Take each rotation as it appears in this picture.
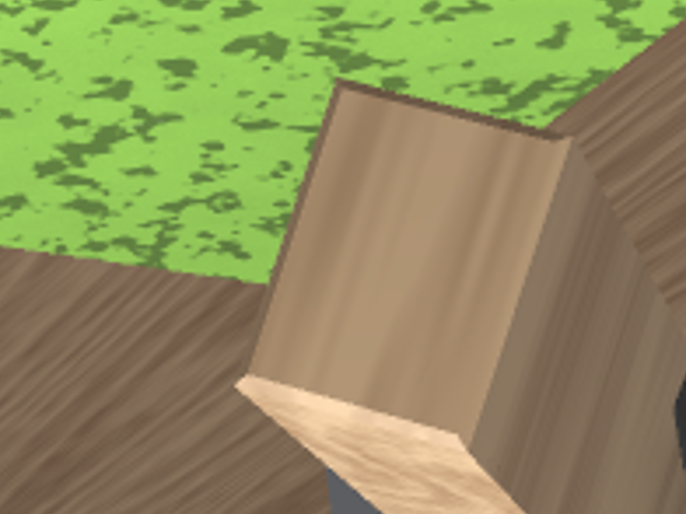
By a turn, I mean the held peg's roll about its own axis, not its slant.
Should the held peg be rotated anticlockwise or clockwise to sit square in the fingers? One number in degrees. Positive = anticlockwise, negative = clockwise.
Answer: 28

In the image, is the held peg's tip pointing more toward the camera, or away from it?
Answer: toward
